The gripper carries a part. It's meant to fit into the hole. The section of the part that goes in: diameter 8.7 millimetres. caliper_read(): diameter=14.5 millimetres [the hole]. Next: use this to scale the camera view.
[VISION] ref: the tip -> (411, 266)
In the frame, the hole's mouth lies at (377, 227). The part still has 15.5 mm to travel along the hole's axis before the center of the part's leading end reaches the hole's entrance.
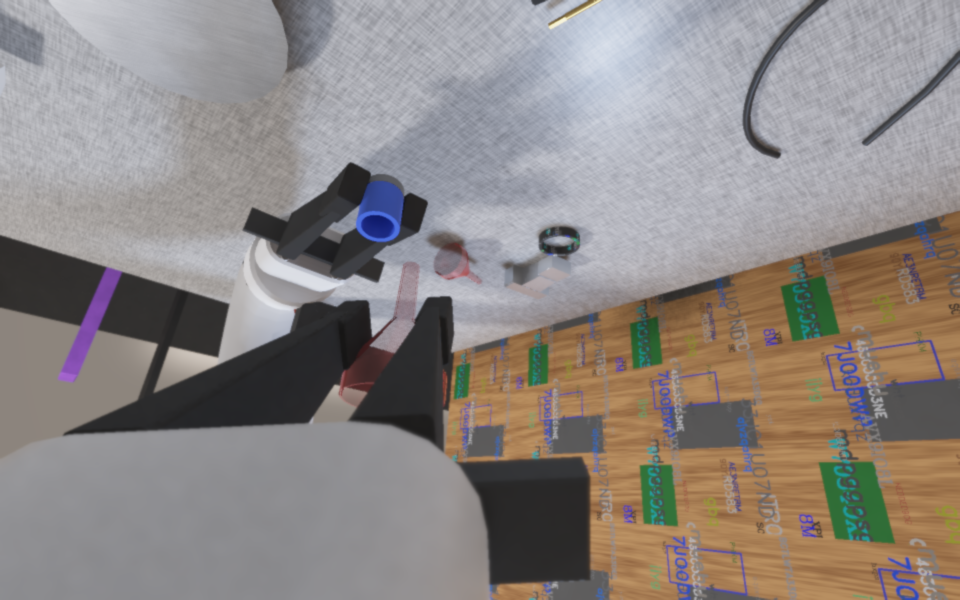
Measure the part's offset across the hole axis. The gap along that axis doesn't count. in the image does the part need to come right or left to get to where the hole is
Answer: left
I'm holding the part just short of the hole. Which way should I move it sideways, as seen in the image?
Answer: Left.
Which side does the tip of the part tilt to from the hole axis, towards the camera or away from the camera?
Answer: towards
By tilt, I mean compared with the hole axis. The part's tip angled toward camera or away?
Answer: toward
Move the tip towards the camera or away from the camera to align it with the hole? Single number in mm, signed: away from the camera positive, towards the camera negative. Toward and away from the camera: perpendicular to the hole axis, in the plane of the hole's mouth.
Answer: -4
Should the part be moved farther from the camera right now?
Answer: No
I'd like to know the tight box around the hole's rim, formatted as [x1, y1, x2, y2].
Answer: [360, 214, 394, 238]
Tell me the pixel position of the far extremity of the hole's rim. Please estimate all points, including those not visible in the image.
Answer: (376, 238)
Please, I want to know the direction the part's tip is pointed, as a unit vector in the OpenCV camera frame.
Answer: [0.05, -0.87, 0.49]
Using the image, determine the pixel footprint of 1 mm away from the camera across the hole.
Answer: 1.6
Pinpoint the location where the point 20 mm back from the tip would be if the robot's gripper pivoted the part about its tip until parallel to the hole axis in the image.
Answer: (407, 304)
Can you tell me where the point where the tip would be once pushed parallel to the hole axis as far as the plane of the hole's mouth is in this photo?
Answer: (414, 239)
